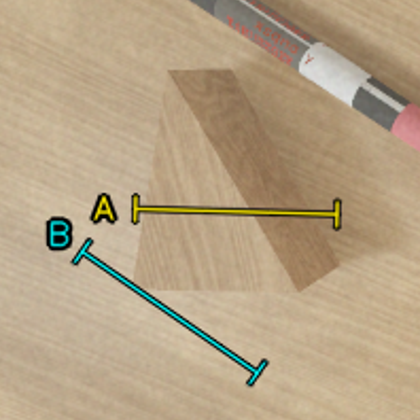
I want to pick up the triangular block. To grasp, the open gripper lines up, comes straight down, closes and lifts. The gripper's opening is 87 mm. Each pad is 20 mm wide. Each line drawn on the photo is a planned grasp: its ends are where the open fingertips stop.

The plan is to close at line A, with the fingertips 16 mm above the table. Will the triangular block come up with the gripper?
Yes.
